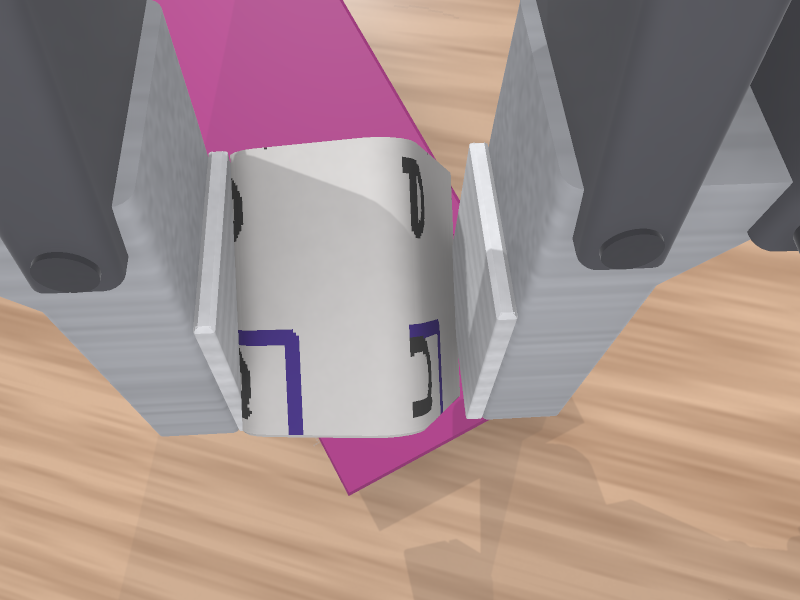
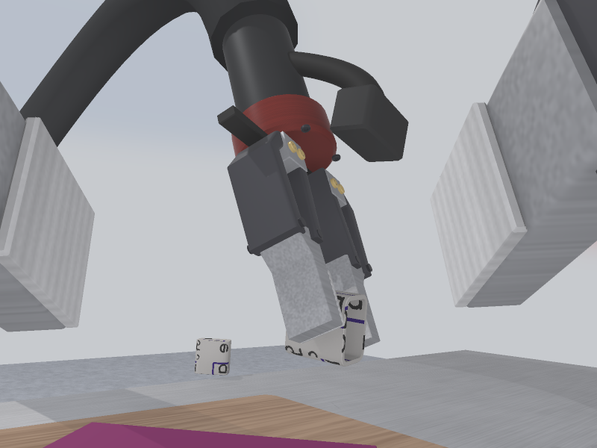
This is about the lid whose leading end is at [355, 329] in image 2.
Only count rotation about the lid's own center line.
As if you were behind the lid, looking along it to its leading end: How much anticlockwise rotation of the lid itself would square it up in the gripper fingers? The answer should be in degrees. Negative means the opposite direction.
+17
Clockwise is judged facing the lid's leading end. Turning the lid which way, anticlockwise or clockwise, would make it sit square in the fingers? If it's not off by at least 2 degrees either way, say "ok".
Clockwise
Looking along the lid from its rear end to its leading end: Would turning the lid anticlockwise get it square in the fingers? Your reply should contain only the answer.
Yes
